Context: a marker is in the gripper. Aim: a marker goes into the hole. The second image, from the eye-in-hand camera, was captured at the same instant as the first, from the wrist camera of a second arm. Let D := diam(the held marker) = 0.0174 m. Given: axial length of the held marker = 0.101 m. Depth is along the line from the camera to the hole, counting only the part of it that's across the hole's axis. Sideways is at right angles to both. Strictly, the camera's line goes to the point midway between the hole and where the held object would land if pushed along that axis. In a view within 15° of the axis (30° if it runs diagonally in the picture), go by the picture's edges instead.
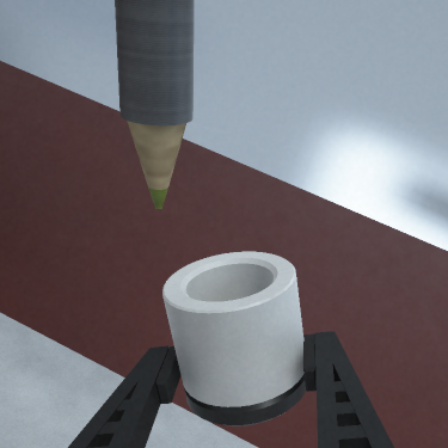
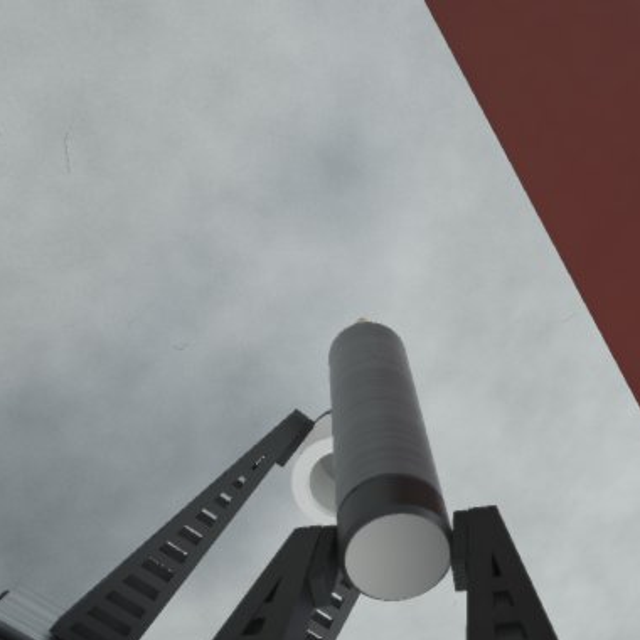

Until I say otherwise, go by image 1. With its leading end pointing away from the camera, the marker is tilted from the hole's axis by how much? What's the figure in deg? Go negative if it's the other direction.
4
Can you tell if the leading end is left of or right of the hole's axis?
left
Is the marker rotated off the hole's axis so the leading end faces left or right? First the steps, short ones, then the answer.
Leading end at (158, 208)
30 mm back along its center line: (156, 91)
If it were straight, that would be at (133, 90)
The difference has a component of 23.1 px right
At about 4.24 px/mm, that's 23.1 / 4.24 = 5.4 mm
Its tail end leans asin(5.4 / 30) = 10° that way, so its leading end points left
Answer: left
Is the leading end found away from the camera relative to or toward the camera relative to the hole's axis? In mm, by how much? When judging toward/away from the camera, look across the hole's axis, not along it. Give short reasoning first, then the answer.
Image 1: leading end at (158, 208), hole at (229, 278)
Image 2: leading end at (362, 321), hole at (342, 484)
Let g be the gap along the axis, d the offset away from image 1's camera, and s the offset to the right in image 1
s ≈ -12.7 mm
In image 1 it looks 21.3 mm out along the axis: 0.91 g + 0.42 d + 0.02 s = 21.3
In image 2 it looks -40.2 mm out along the axis: 0.4 g - 0.91 d + 0.13 s = -40.2
Solving: g = 3.4 mm, d = 43.9 mm
Answer: 43.9 mm away
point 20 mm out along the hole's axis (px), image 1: (213, 185)
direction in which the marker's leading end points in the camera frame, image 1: [-0.10, 0.87, 0.48]
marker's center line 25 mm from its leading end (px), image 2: (368, 359)
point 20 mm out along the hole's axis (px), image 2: (334, 515)
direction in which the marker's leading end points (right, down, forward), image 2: [-0.20, -0.43, 0.88]
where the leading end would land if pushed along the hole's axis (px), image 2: (363, 318)
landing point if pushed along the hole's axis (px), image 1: (161, 220)
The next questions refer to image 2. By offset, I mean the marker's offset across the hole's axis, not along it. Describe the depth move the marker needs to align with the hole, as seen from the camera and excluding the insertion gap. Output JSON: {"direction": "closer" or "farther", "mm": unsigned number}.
{"direction": "farther", "mm": 45.0}
